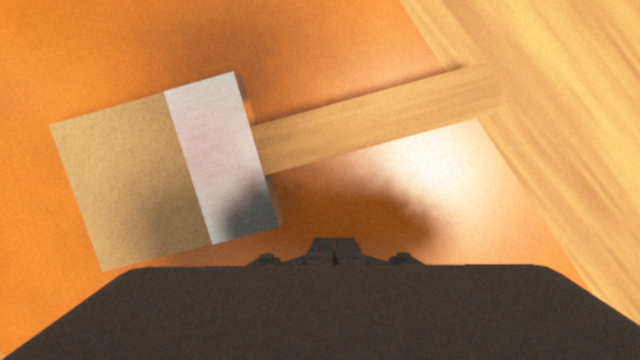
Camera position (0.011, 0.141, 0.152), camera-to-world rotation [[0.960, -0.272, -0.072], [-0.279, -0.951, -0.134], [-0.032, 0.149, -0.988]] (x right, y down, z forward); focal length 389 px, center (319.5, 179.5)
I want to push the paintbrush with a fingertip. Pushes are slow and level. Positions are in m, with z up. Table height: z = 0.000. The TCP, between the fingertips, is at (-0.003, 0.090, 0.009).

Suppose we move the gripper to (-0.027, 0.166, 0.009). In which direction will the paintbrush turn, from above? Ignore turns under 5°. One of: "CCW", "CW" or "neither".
CCW

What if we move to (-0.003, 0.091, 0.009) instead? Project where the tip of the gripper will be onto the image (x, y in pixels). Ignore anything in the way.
(333, 258)
